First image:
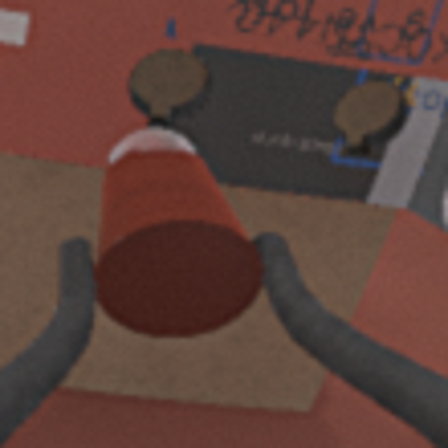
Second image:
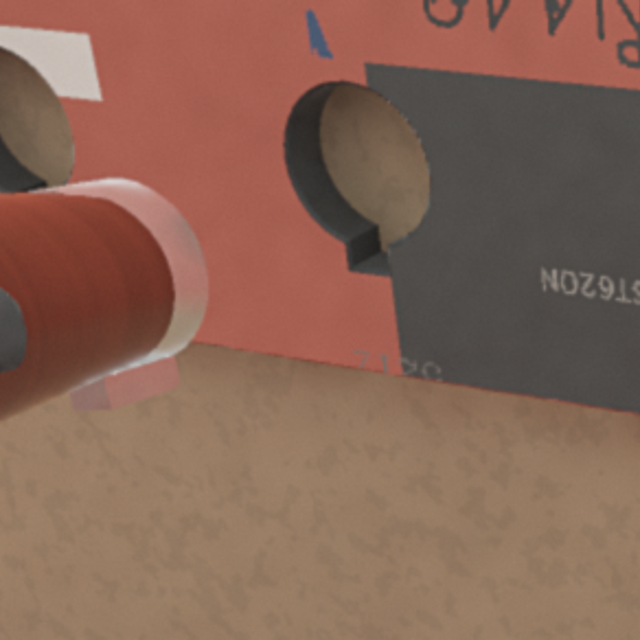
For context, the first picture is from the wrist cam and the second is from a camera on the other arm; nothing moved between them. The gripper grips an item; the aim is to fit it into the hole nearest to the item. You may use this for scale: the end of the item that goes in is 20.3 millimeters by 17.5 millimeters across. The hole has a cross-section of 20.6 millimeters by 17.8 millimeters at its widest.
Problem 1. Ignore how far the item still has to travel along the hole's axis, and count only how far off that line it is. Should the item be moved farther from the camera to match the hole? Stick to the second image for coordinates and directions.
No

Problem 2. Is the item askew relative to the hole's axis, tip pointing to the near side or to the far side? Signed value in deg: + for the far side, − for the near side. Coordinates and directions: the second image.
4

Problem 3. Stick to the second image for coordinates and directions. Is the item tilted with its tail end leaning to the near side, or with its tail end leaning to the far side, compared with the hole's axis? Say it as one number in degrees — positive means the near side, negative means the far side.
4

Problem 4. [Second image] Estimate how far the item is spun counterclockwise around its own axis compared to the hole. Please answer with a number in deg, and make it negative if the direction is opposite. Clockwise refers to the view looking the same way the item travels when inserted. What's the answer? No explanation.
10

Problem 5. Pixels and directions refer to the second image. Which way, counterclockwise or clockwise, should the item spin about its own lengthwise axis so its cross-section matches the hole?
Clockwise
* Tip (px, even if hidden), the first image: (152, 167)
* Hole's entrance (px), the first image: (170, 85)
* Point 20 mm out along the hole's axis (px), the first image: (177, 133)
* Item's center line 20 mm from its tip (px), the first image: (163, 214)
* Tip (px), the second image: (137, 269)
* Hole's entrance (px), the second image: (356, 168)
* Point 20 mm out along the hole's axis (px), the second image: (244, 220)
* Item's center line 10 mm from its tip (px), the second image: (63, 287)
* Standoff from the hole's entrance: 30.4 mm
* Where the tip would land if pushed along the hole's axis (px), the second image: (318, 185)
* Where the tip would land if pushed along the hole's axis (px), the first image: (144, 91)
